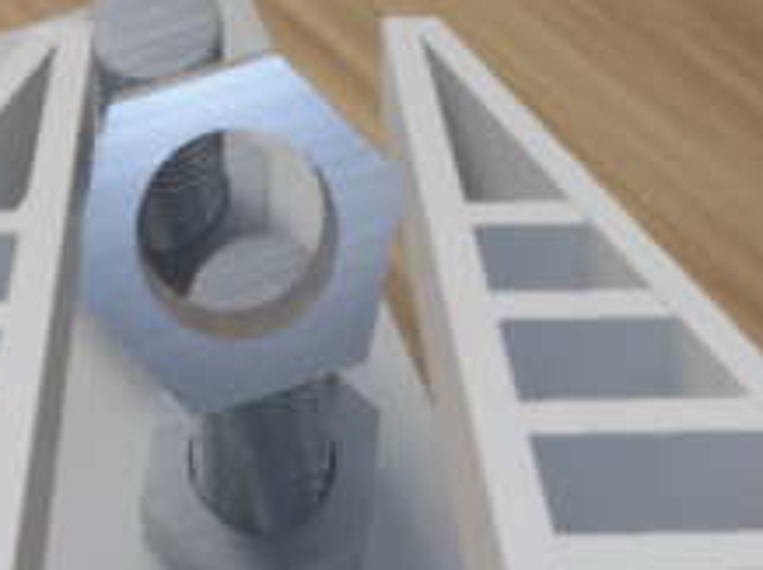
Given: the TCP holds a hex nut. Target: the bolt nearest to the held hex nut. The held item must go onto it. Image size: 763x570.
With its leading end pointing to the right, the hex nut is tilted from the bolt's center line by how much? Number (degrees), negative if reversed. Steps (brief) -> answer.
Leading end at [229, 211]
10 mm back along its center line: [238, 237]
If it were straight, that would be at [228, 120]
The difference has a component of 11.6 px to the right
At about 19.33 px/mm, that's 11.6 / 19.33 = 0.6 mm
Its top leans asin(0.6 / 10) = 3° that way, so its leading end points to the left
Answer: -3
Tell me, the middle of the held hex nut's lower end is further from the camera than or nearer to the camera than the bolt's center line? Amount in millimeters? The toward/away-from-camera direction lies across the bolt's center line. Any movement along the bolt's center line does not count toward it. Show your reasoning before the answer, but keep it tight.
Leading end at [229, 211], bolt at [265, 306]
Gap along the axis ≈ 13.9 mm
Pushed straight on, it lands at [230, 319]
Its miss has a component of 13.4 px nearer to the camera
Scale that way ≈ 15.77 px/mm
Offset = 13.4 / 15.77 = 0.8 mm
Answer: Nearer, 0.8 mm
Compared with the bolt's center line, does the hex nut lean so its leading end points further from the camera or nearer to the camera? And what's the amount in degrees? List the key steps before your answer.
Leading end at [229, 211]
10 mm back along its center line: [238, 237]
If it were straight, that would be at [228, 120]
The difference has a component of 100.4 px nearer to the camera
At about 17.85 px/mm, that's 100.4 / 17.85 = 5.6 mm
Its top leans asin(5.6 / 10) = 34° that way, so its leading end points further from the camera
Answer: Further, 34°
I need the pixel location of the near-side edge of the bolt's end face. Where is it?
[265, 383]
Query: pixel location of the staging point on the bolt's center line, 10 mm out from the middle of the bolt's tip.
[267, 230]
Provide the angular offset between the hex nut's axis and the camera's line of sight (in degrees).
8°
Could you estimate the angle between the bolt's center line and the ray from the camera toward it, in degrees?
24°
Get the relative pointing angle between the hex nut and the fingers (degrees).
23°
